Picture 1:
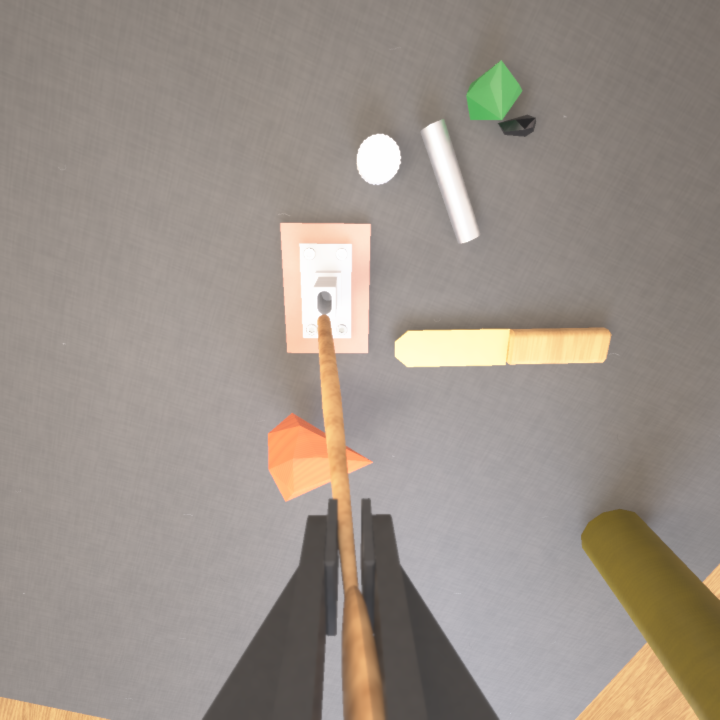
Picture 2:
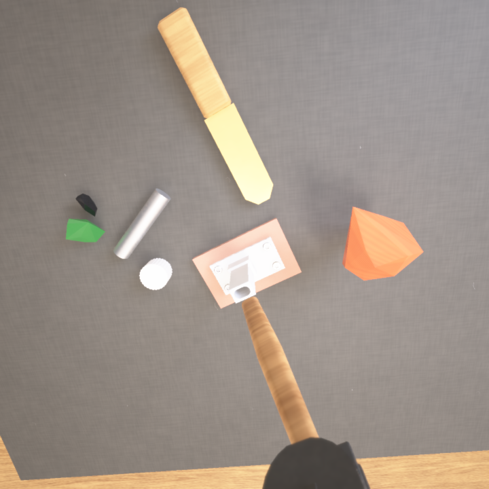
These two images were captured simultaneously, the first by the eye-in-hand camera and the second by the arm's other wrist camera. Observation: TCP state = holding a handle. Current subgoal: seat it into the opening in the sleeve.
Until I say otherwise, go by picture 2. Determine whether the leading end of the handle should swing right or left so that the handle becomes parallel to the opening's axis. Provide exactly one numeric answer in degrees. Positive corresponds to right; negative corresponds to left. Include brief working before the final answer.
Leading end at (248, 301)
50 mm back along its center line: (264, 338)
If it were straight, that would be at (251, 356)
The difference has a component of 13.1 px right
At about 2.39 px/mm, that's 13.1 / 2.39 = 5.5 mm
Its tail end leans asin(5.5 / 50) = 6° that way, so its leading end points left
Answer: 6
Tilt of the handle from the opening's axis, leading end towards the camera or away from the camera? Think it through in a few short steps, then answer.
Leading end at (248, 301)
50 mm back along its center line: (264, 338)
If it were straight, that would be at (251, 356)
The difference has a component of 16.2 px towards the camera
At about 2.04 px/mm, that's 16.2 / 2.04 = 7.9 mm
Its tail end leans asin(7.9 / 50) = 9° that way, so its leading end points away from the camera
Answer: Away
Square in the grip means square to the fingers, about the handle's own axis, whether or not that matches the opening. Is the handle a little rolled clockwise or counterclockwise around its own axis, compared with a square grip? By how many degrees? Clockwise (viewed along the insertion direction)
0 deg
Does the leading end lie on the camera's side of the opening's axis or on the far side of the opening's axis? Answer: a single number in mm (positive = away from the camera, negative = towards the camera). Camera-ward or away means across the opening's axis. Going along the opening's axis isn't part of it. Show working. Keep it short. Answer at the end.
Leading end at (248, 301), opening at (242, 292)
Gap along the axis ≈ 16.7 mm
Pushed straight in, it lands at (248, 289)
Its miss has a component of 3.5 px towards the camera
Scale that way ≈ 1.39 px/mm
Offset = 3.5 / 1.39 = 2.5 mm
Answer: -2.5
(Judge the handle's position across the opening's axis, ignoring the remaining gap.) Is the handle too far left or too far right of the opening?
right
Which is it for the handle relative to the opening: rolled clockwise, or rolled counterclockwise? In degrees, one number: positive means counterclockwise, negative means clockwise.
0
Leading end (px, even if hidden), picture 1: (323, 321)
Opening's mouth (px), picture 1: (324, 302)
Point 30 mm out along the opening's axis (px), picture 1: (320, 317)
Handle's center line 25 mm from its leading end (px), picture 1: (326, 347)
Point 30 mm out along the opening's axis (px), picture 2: (241, 316)
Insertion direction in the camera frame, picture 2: [0.00, -0.29, 0.96]
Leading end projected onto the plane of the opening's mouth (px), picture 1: (325, 312)
